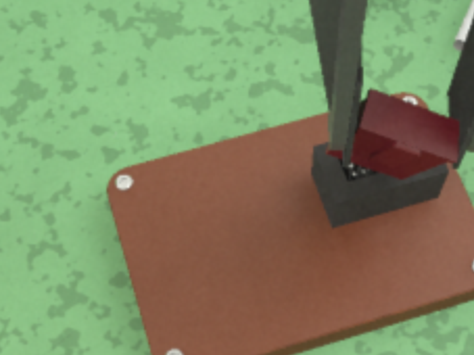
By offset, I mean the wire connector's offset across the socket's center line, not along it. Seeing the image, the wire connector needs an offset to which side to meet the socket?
The right

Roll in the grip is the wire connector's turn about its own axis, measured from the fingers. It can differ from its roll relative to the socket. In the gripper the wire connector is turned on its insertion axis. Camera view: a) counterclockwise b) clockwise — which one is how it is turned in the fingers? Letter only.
b

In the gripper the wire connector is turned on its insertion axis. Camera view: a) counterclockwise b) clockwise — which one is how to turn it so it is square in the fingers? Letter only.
a

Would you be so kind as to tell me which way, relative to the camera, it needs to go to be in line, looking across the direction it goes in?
Away from the camera

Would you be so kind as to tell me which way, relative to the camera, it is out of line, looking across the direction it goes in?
Toward the camera

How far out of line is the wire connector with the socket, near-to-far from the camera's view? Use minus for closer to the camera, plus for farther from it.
-3.2 mm

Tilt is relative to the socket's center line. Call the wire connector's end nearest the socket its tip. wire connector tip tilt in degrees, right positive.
-17

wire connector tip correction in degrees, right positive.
17

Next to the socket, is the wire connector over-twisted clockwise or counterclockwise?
clockwise

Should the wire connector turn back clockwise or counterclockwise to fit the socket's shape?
counterclockwise

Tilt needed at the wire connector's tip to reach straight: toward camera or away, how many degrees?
Toward, 21°
